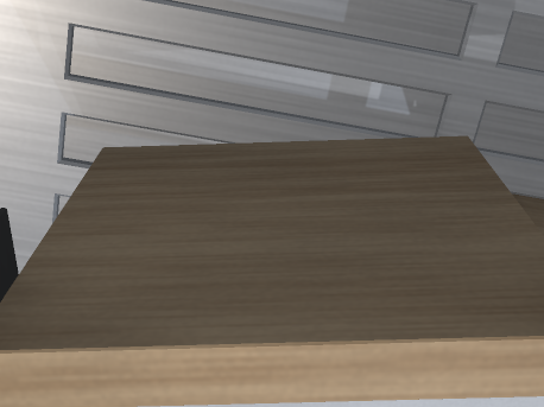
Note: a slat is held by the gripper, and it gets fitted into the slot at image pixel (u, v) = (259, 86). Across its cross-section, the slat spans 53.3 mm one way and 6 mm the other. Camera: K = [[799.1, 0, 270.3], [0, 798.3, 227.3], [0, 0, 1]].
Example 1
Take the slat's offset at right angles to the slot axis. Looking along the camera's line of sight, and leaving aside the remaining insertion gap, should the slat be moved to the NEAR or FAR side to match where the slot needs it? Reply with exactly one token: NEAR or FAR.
NEAR

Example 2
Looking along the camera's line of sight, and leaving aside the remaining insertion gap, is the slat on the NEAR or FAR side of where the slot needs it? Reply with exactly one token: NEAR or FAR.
FAR

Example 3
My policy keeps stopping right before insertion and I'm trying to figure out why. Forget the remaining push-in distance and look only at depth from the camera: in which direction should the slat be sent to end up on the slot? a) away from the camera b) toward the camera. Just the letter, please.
b

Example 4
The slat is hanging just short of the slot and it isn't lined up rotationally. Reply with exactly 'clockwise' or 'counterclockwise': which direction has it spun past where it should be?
counterclockwise

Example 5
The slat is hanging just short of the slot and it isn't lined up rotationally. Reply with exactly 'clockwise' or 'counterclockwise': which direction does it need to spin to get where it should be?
clockwise

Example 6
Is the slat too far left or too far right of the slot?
right

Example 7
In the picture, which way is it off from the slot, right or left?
right

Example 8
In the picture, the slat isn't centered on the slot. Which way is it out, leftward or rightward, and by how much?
Rightward, 3.6 mm
